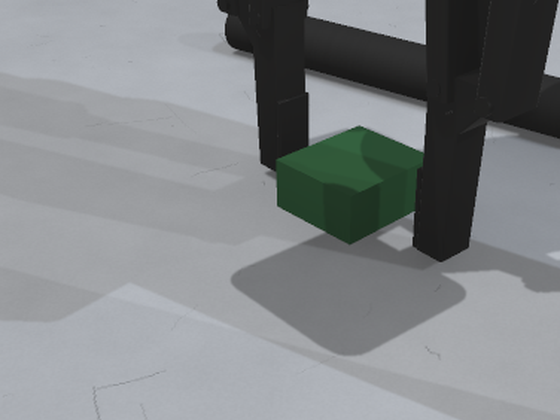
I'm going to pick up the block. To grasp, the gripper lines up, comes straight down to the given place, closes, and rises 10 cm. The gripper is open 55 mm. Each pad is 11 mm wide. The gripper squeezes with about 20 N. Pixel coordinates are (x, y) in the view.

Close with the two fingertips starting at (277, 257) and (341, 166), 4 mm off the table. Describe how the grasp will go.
A finger hits the block on the way in.
